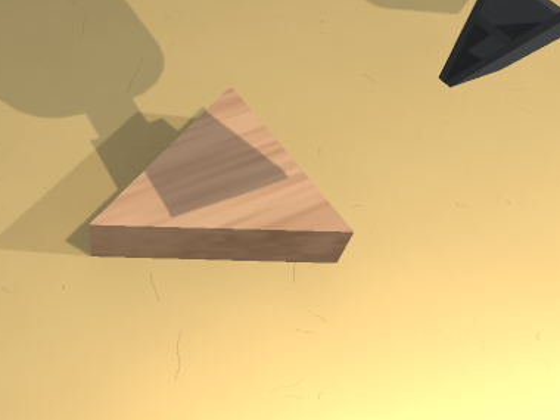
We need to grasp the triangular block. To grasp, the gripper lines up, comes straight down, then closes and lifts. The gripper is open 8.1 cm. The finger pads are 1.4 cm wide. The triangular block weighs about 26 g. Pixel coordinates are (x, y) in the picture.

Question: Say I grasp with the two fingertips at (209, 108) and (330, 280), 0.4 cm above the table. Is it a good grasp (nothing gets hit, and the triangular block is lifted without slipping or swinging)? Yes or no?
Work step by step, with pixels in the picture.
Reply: Way in: clear.
The fingers overlap it by 1.4 cm from their tips.
Width at the pads: 6.9 cm
Once gripped, the pads press on it head-on.
Weight: about 26 g
Center of mass: (221, 191), 2.0 cm horizontally from the middle of where it's gripped
The pads can hold that.
Answer: Yes
